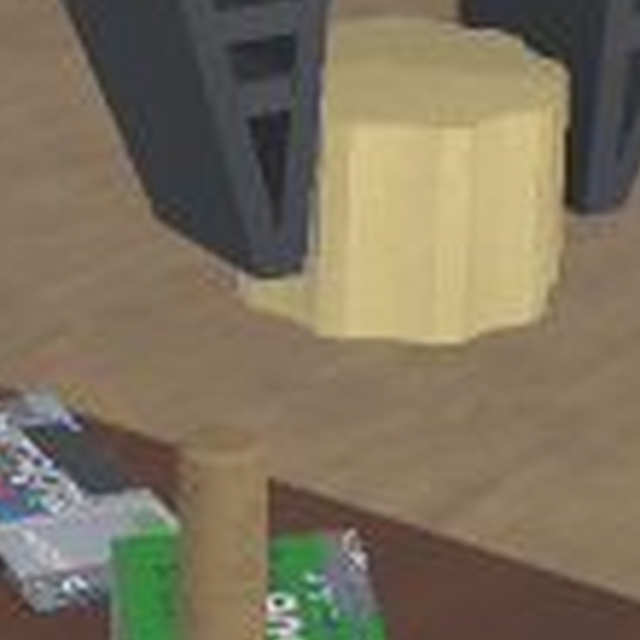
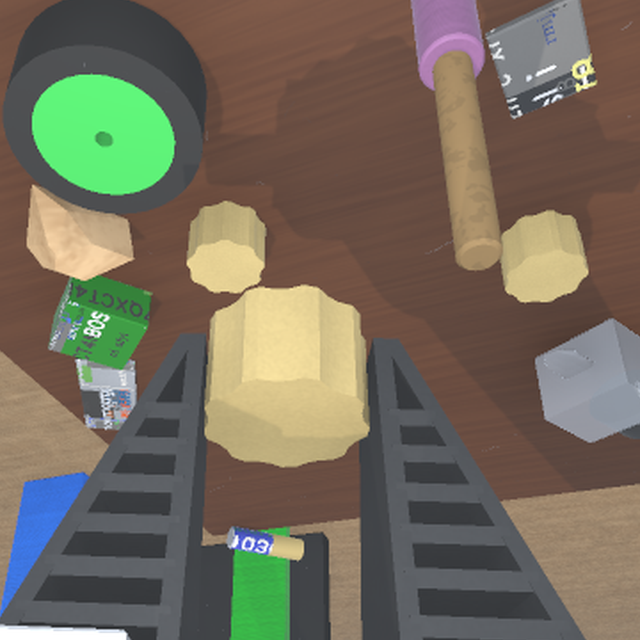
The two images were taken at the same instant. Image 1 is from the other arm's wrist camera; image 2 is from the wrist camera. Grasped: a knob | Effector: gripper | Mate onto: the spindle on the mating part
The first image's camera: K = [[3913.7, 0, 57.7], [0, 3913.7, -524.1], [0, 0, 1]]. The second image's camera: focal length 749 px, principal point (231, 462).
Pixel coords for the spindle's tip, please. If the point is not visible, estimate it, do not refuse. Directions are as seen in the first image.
(223, 438)

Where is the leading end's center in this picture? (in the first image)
(392, 280)

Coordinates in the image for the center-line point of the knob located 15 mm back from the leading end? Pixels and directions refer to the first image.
(399, 96)

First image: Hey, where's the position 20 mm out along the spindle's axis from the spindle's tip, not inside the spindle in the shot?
(226, 167)

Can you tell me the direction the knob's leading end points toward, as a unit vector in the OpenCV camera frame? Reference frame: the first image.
[-0.02, 0.98, 0.19]

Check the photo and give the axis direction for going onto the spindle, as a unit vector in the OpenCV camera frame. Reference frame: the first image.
[0.00, 0.99, 0.17]

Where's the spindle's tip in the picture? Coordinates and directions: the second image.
(479, 257)

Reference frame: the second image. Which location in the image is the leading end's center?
(286, 337)

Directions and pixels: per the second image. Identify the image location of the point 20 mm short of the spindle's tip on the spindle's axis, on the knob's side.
(496, 376)

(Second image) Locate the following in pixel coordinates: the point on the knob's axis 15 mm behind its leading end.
(285, 414)

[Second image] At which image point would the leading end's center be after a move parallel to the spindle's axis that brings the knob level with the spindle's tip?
(286, 334)

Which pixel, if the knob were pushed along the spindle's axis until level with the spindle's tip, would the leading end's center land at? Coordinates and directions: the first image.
(392, 286)

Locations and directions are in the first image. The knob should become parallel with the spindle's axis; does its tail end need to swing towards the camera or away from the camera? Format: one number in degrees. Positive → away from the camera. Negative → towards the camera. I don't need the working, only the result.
1

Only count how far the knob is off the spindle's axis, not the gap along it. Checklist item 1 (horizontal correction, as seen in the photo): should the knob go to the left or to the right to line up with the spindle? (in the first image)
Left

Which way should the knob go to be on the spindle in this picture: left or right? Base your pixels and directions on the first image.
left

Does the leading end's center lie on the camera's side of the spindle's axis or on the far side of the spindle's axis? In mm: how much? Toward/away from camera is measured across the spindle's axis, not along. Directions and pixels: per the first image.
Far side, 29.7 mm

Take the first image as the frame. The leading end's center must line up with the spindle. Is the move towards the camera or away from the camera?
Towards
